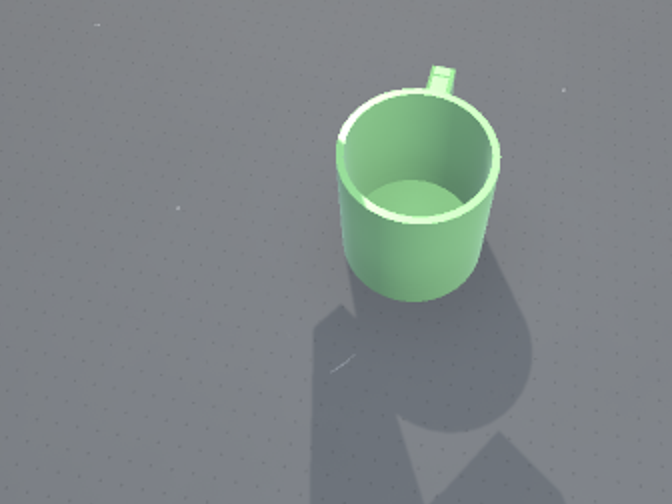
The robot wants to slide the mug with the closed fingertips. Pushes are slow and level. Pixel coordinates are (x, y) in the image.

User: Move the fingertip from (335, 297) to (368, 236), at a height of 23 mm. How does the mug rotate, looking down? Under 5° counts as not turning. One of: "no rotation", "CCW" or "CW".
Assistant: CW

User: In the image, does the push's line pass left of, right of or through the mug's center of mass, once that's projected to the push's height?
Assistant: Left of it

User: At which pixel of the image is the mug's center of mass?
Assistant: (417, 193)
